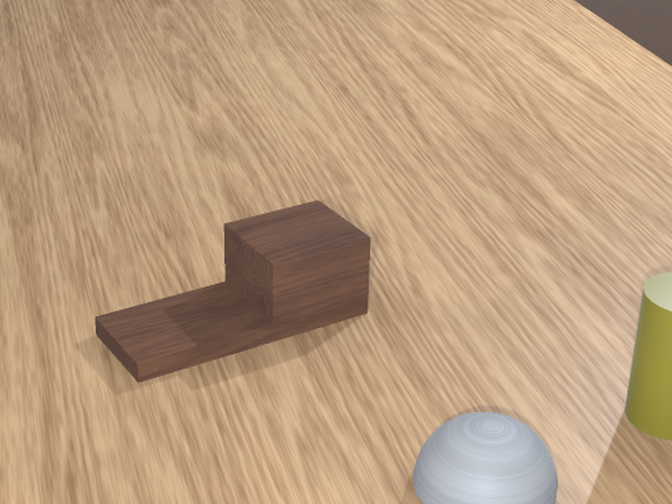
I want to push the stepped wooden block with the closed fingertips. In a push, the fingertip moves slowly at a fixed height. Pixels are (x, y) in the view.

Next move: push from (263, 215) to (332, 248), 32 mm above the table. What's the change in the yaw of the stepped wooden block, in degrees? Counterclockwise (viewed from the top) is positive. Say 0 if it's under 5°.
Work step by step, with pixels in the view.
In the view, it goes mostly right.
The center of mass is at (270, 282). Projected to the push's height, it's at (270, 265).
The push's line passes above the center of mass.
Pushing right, above the center of mass, turns it clockwise.
Answer: -29
